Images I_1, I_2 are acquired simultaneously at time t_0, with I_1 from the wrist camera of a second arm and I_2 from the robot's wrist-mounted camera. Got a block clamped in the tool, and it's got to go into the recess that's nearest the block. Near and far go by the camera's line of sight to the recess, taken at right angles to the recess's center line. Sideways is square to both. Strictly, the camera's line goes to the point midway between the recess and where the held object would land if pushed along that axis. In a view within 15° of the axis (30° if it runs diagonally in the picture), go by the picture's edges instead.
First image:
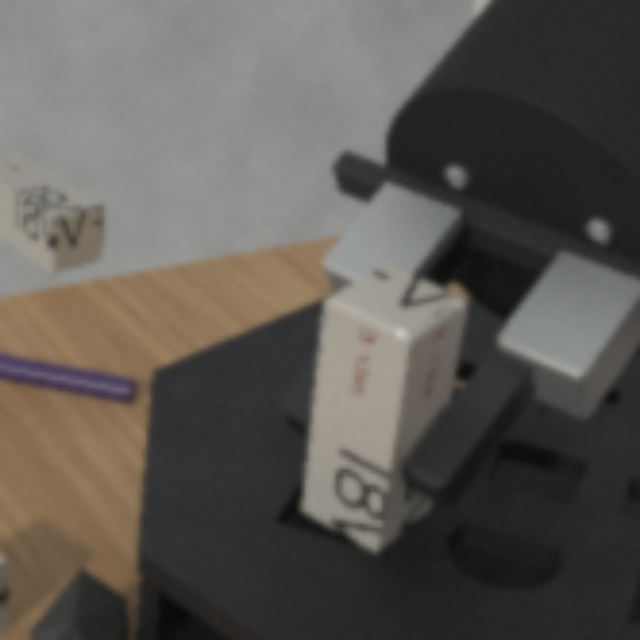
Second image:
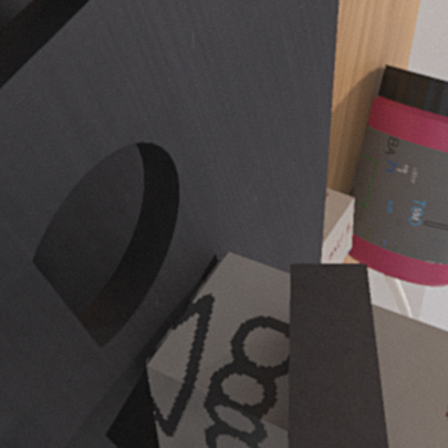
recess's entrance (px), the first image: (348, 506)
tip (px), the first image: (366, 513)
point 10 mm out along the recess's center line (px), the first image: (353, 467)
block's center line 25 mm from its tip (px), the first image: (380, 414)
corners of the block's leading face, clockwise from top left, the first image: (308, 514), (357, 476), (423, 512), (375, 552)
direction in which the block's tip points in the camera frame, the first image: [-0.09, 0.76, 0.65]
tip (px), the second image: (191, 352)
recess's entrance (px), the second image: (188, 372)
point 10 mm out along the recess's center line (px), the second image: (249, 407)
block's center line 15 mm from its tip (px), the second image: (291, 396)
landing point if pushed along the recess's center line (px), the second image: (186, 349)
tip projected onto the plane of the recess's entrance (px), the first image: (365, 516)

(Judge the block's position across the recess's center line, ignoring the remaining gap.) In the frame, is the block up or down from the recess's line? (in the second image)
It's up from the line in the frame.

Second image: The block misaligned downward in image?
No

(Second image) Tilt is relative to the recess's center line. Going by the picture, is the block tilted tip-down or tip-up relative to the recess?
tip-down

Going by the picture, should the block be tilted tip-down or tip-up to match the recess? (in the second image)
tip-up

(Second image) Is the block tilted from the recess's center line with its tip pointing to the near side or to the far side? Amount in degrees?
0.3° to the near side

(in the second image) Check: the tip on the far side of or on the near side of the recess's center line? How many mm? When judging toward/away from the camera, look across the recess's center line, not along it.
4.0 mm to the near side

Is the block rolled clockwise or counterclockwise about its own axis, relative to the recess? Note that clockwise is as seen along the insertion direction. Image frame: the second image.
clockwise

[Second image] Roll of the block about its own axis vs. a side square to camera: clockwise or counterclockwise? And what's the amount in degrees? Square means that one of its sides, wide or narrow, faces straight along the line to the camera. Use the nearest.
31.5° clockwise
